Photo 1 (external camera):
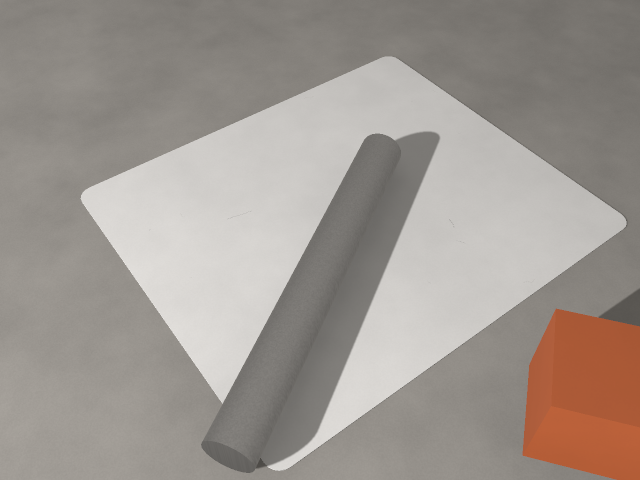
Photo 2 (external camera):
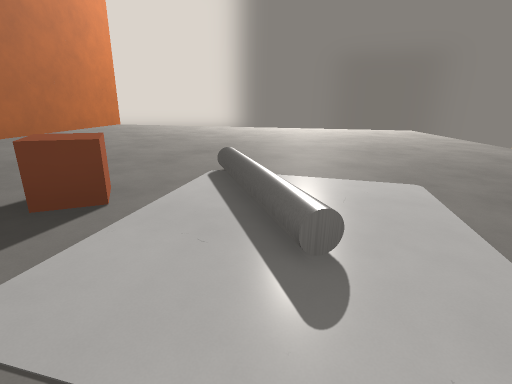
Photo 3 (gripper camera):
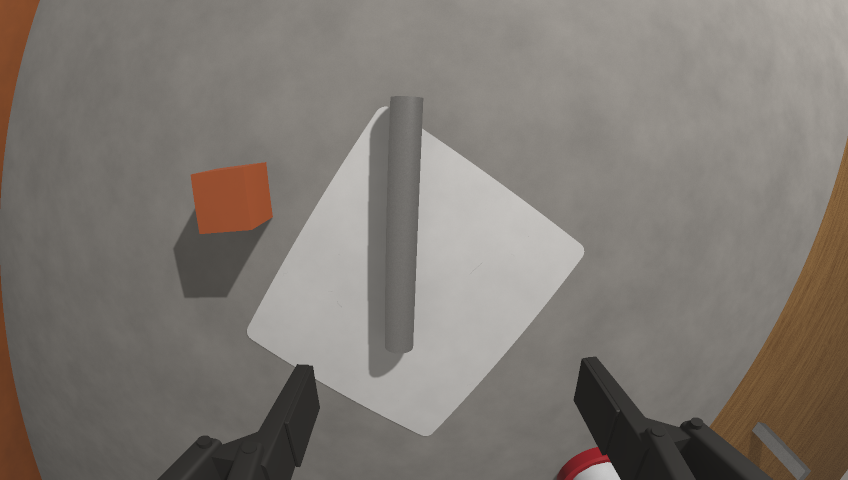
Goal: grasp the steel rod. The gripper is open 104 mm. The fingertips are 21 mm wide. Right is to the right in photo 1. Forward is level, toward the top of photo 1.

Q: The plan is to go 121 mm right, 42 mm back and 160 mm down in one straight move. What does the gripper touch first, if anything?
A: Nothing
